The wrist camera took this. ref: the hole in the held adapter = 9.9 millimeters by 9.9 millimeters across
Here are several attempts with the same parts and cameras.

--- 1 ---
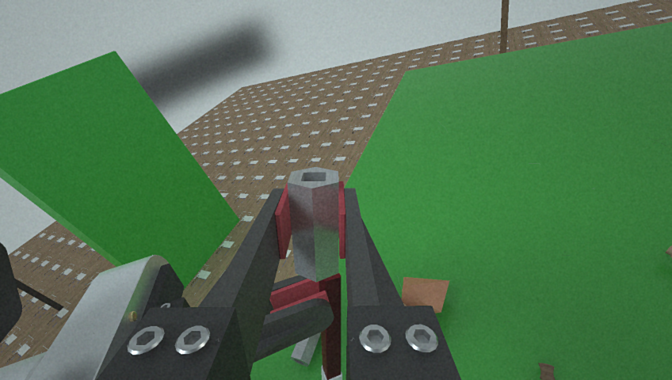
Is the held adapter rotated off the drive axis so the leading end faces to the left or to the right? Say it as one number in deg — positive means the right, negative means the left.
0
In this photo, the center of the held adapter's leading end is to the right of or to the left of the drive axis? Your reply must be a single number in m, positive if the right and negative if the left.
-0.0058
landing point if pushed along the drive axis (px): [318, 281]

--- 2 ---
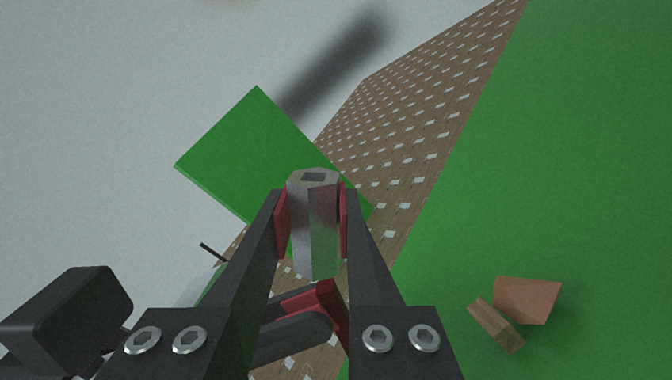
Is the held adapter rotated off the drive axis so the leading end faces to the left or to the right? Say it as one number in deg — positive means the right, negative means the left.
-18
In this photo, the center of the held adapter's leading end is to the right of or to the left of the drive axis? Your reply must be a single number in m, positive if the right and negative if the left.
0.0014
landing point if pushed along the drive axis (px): [328, 287]

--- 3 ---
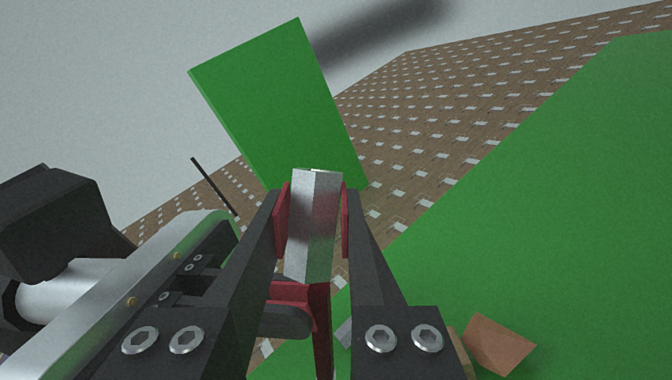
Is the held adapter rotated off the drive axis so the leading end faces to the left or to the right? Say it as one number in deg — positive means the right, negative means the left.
-11
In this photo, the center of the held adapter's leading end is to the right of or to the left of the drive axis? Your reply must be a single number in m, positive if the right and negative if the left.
-0.0040
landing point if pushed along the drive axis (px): [310, 289]
